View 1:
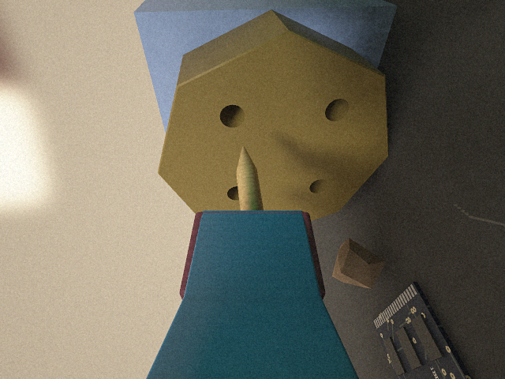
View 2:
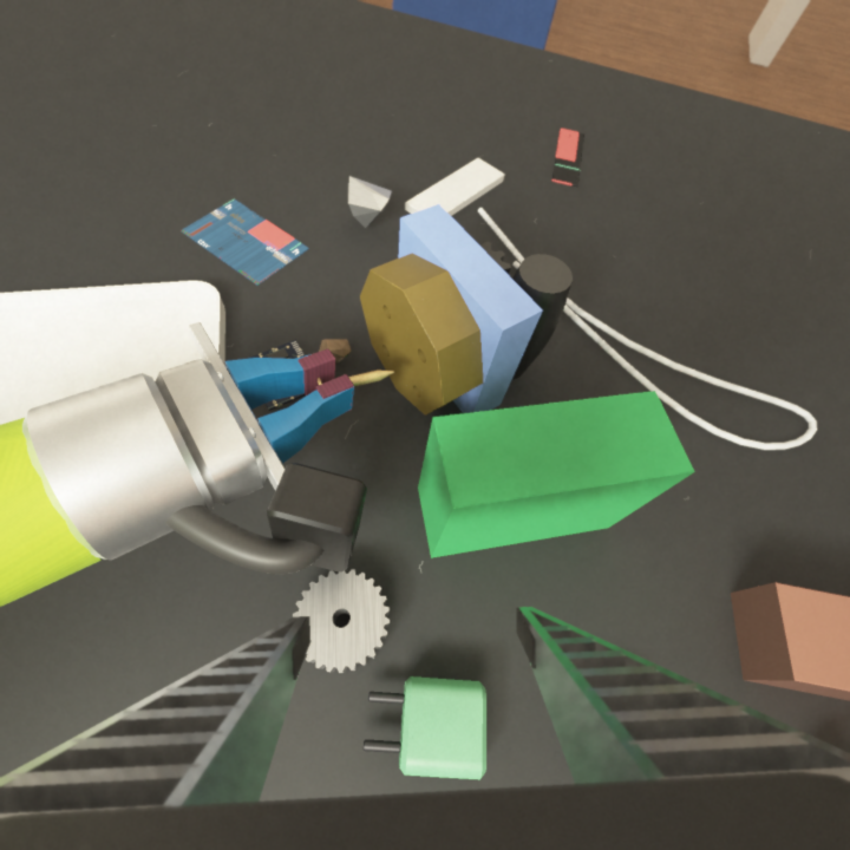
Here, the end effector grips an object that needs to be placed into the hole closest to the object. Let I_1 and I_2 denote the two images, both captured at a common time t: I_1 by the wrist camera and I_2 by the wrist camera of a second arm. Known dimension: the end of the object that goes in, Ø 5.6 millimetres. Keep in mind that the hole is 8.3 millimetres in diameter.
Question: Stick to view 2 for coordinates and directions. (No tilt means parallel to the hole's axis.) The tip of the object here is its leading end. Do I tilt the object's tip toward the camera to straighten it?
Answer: No.

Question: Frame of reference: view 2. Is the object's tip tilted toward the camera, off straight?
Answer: Yes.

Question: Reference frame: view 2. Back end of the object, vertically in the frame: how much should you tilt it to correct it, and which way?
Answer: 13°, down

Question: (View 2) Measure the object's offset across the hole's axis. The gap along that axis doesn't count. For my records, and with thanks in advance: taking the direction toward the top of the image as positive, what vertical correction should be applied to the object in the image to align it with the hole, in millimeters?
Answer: +1.0 mm

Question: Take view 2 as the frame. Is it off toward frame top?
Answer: No

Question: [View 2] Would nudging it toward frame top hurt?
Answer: No

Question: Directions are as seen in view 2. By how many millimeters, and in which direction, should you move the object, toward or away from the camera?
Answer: 1.6 mm toward the camera

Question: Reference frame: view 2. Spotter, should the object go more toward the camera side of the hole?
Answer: Yes

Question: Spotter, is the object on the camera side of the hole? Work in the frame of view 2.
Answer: No
